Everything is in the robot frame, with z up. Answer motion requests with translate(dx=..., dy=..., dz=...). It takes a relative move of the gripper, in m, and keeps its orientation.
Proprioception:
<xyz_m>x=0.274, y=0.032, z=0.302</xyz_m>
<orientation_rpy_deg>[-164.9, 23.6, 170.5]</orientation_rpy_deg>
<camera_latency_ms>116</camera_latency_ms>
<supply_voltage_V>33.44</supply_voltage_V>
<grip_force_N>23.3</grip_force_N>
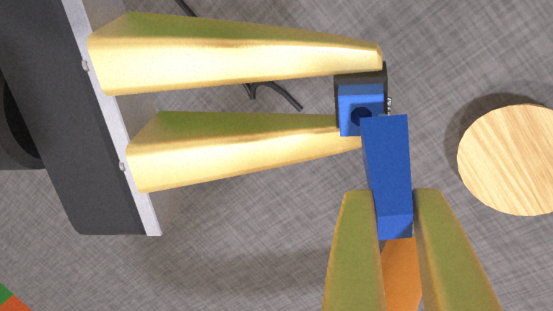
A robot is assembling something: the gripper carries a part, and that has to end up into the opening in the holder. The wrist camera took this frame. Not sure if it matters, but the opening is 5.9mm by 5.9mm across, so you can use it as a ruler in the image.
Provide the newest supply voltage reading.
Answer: 33.44 V
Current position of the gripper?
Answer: x=0.274, y=0.032, z=0.302
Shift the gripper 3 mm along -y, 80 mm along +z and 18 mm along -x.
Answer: translate(dx=-0.018, dy=-0.003, dz=0.080)
